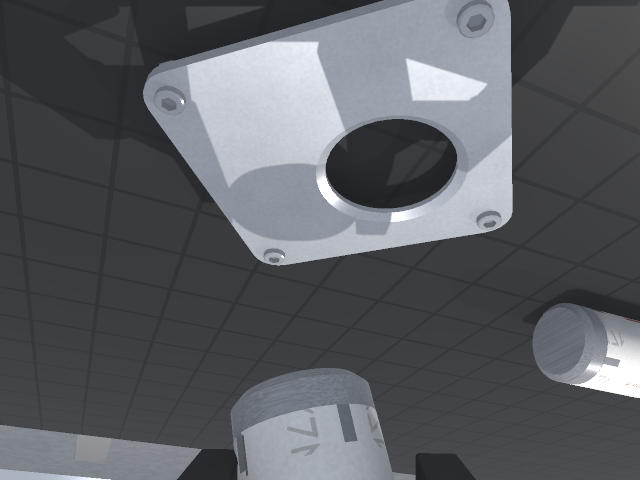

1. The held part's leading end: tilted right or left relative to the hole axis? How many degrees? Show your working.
Leading end at [299, 391]
10 mm back along its center line: [309, 446]
If it were straight, that would be at [296, 446]
The difference has a component of 12.2 px right
At about 5.61 px/mm, that's 12.2 / 5.61 = 2.2 mm
Its rear end leans asin(2.2 / 10) = 13° that way, so its leading end points left
Answer: left, 13°

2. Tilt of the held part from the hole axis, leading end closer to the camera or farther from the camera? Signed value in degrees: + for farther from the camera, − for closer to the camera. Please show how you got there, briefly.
If it were straight, the held part would be seen about 70° from end-on
It's seen about 73° from end-on
Its rear end leans 73 - 70 = 3° farther from the camera, so its leading end points closer to the camera
Answer: -3

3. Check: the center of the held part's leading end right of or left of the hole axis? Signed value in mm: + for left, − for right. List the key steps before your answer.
Leading end at [299, 391], hole at [391, 175]
Gap along the axis ≈ 43.5 mm
Pushed straight in, it lands at [307, 214]
Its miss has a component of 84.5 px left
Scale that way ≈ 4.35 px/mm
Offset = 84.5 / 4.35 = 19.4 mm
Answer: 19.4

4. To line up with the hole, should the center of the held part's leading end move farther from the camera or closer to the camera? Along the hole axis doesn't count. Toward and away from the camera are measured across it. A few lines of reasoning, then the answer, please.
Leading end at [299, 391], hole at [391, 175]
Gap along the axis ≈ 43.5 mm
Pushed straight in, it lands at [307, 214]
Its miss has a component of 36.7 px farther from the camera
Scale that way ≈ 2.91 px/mm
Offset = 36.7 / 2.91 = 12.6 mm
Answer: closer

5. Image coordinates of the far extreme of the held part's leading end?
[303, 406]

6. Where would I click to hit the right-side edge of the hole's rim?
[457, 173]

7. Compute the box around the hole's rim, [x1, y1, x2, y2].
[325, 123, 458, 216]

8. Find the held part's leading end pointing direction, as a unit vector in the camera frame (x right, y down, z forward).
[-0.20, -0.81, 0.55]

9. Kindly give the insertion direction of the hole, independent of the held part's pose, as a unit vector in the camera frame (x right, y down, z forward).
[0.02, -0.80, 0.60]

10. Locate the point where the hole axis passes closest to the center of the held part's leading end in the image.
[408, 364]
